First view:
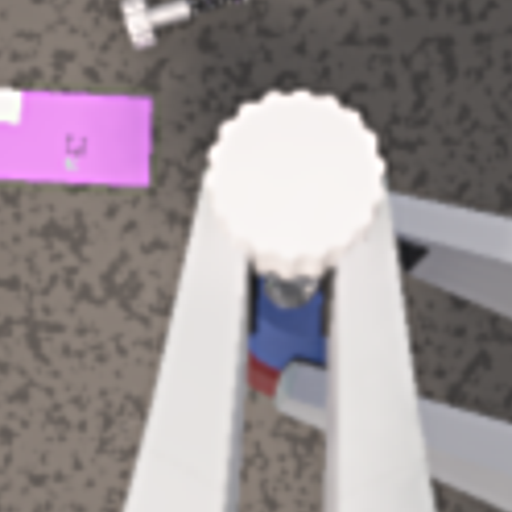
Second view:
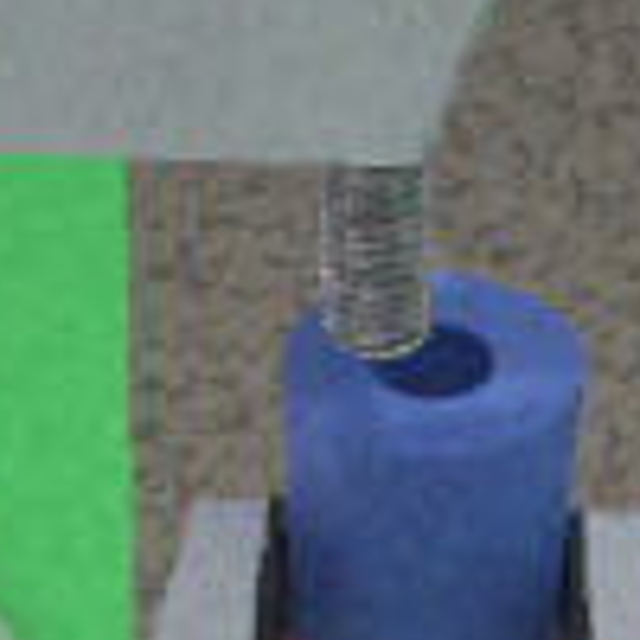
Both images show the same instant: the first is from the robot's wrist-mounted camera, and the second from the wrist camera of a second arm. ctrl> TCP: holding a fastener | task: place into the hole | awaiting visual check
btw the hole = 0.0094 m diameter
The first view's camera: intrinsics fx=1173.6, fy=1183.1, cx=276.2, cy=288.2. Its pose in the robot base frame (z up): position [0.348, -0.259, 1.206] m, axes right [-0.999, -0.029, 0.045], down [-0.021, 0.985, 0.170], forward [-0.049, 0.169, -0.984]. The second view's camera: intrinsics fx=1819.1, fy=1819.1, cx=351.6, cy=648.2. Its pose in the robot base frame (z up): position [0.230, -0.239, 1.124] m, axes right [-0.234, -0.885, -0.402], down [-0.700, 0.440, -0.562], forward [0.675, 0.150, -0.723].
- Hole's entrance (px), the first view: (312, 262)
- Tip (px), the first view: (290, 283)
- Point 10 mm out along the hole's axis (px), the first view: (318, 242)
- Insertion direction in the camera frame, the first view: [-0.05, 0.25, 0.97]
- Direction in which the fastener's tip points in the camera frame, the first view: [0.00, 0.26, 0.97]
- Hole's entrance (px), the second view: (432, 360)
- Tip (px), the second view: (377, 332)
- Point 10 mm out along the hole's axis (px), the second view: (436, 244)
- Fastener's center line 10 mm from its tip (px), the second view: (377, 212)
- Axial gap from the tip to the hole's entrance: 0.8 mm
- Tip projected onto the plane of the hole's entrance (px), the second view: (377, 341)
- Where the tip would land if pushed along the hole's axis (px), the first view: (290, 284)

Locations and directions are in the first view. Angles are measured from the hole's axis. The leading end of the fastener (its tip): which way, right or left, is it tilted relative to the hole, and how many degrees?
Right, 3.0°

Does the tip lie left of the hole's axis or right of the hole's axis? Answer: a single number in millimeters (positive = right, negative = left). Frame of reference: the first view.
-2.2

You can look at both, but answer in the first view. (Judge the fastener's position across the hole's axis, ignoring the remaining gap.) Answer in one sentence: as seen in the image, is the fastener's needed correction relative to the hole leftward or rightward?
Its needed correction is rightward.

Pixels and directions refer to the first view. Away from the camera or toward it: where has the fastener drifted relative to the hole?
Toward it

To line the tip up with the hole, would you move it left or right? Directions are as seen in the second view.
Right

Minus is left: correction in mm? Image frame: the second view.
4.1 mm
